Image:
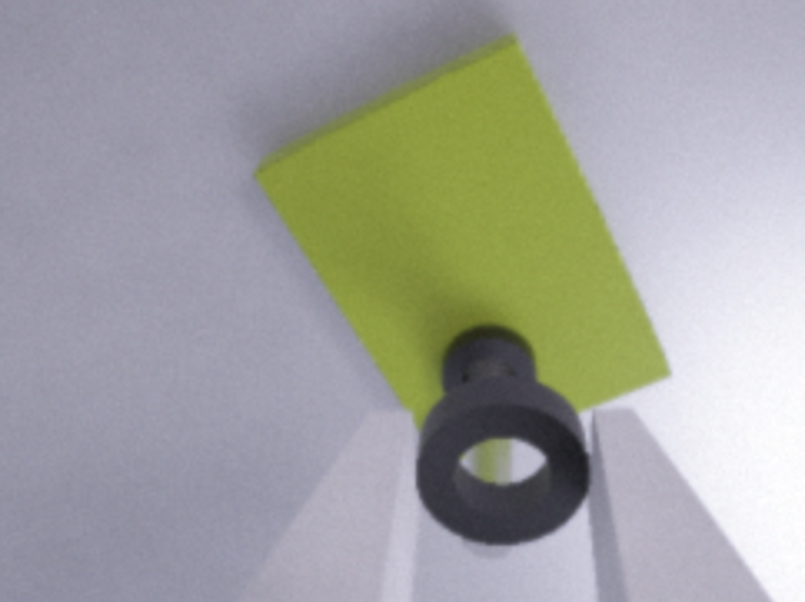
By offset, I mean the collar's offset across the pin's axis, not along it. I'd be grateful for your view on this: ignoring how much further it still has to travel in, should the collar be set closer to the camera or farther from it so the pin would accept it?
farther

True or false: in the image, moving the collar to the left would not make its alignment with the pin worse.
True
